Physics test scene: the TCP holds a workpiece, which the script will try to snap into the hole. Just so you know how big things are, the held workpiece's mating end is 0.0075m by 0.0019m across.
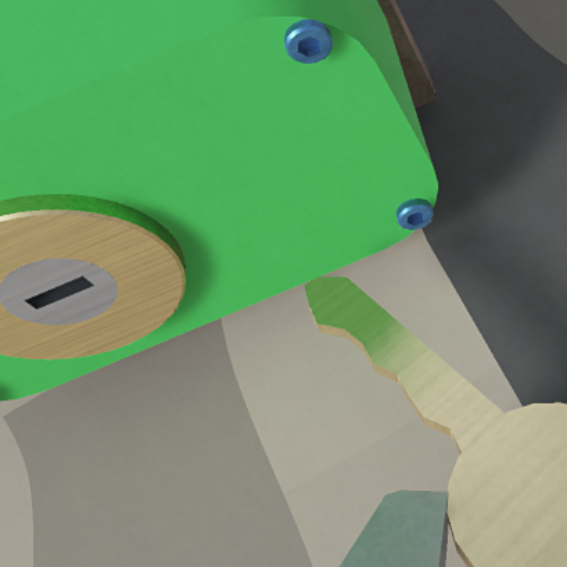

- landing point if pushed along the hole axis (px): (307, 257)
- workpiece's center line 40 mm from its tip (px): (524, 476)
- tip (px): (311, 285)
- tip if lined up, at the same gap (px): (57, 323)
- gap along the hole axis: 4.9 mm
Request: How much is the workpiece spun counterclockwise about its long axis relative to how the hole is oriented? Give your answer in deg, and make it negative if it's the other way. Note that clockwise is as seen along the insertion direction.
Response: -17
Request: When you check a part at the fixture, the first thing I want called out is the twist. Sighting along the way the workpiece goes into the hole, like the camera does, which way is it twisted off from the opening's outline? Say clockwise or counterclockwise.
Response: clockwise
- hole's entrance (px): (59, 292)
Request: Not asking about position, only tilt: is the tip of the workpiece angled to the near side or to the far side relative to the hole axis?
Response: far side
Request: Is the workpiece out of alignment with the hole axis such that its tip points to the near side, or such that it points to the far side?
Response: far side
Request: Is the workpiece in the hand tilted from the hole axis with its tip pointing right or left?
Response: left
